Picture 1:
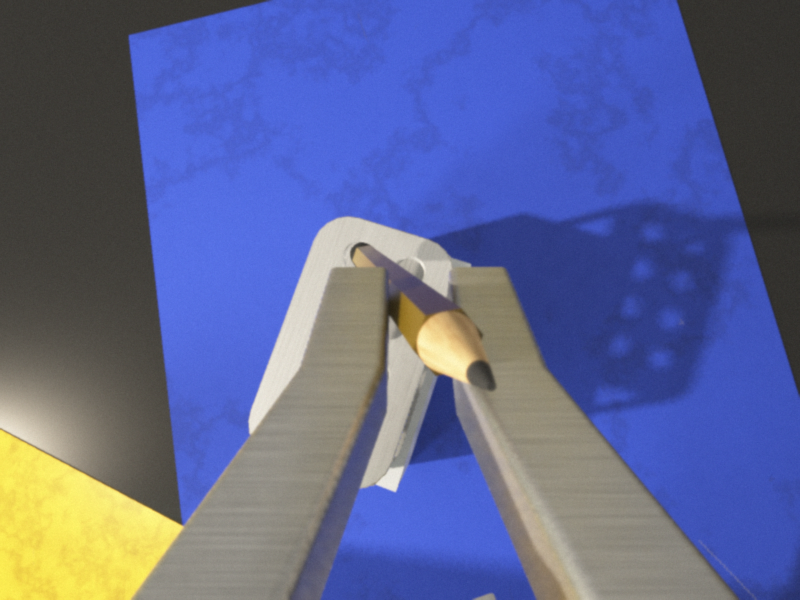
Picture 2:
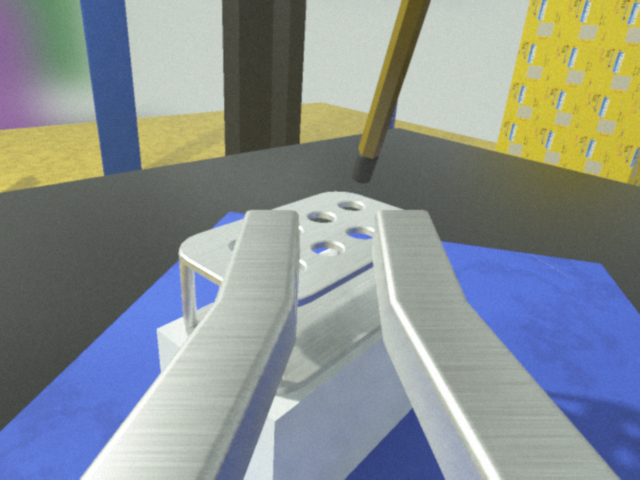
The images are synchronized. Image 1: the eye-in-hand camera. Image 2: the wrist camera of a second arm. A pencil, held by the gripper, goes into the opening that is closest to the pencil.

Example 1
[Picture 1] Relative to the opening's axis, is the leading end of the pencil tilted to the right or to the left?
Left
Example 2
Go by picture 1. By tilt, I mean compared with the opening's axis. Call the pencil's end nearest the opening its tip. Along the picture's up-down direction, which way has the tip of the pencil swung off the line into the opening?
Upward
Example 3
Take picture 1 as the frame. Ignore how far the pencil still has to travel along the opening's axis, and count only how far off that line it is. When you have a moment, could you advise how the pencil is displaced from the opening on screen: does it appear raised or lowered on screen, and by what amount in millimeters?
Lowered, 2.6 mm
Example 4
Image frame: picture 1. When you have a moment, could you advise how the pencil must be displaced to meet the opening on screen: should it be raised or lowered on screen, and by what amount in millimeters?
Raised, 2.6 mm
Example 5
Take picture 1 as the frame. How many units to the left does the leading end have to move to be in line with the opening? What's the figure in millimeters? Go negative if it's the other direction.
3.7
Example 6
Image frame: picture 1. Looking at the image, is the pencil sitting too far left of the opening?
No
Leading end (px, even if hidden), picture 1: (362, 254)
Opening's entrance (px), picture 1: (358, 256)
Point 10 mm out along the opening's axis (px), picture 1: (354, 250)
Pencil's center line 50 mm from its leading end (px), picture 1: (377, 270)
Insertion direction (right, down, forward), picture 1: [0.10, 0.15, 0.98]
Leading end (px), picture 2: (360, 178)
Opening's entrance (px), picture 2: (351, 205)
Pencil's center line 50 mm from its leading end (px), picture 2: (393, 71)
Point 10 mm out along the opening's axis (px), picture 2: (353, 184)
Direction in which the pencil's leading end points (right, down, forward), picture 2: [-0.17, 0.66, 0.73]
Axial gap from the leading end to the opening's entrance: 14.3 mm
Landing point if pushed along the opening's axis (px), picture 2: (357, 208)
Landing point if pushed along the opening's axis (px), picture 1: (368, 262)
